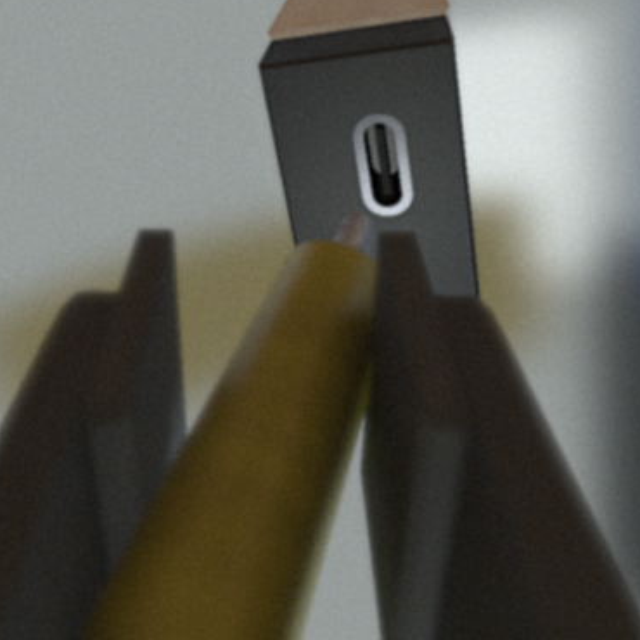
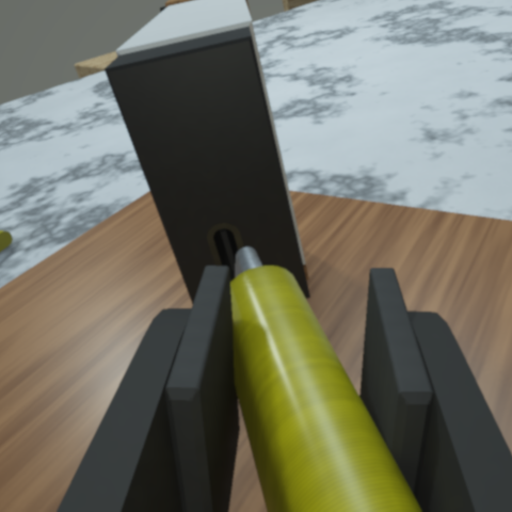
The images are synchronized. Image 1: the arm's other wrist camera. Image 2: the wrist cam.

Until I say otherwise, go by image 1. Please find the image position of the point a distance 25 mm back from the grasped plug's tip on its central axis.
(244, 529)

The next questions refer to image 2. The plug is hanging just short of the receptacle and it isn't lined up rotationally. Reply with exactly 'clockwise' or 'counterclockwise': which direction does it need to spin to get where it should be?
counterclockwise

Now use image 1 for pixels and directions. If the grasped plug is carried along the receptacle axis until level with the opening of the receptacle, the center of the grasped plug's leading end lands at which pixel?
(358, 196)

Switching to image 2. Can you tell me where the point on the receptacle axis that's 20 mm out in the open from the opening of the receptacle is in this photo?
(228, 363)

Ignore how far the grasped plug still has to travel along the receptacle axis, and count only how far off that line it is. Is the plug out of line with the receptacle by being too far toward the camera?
Yes

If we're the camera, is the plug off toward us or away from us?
toward us

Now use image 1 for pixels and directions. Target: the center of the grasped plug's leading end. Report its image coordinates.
(354, 254)

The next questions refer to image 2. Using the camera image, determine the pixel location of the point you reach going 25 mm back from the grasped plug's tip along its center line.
(318, 464)

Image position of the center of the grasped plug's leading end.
(245, 276)

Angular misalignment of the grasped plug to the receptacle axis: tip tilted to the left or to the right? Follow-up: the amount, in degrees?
left, 10.7°

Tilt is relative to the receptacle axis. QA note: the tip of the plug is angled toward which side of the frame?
Left

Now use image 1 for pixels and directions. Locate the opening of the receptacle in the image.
(383, 165)

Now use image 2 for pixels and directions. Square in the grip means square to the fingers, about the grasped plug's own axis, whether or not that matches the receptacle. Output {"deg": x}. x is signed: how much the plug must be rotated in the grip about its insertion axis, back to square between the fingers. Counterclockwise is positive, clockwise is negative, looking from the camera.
{"deg": 3.3}

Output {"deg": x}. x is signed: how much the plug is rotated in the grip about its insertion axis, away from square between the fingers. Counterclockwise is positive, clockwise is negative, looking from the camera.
{"deg": -3.3}

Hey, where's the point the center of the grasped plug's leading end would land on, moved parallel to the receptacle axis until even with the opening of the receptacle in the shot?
(243, 232)

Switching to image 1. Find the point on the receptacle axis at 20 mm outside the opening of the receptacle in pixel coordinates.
(384, 297)

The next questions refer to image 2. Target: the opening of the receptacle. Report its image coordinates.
(229, 254)

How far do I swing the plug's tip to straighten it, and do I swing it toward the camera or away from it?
2.5°, toward the camera

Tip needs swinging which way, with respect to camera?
Toward the camera.

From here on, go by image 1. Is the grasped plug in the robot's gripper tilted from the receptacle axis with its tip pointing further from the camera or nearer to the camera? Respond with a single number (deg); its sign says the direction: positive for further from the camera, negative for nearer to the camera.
-1.8
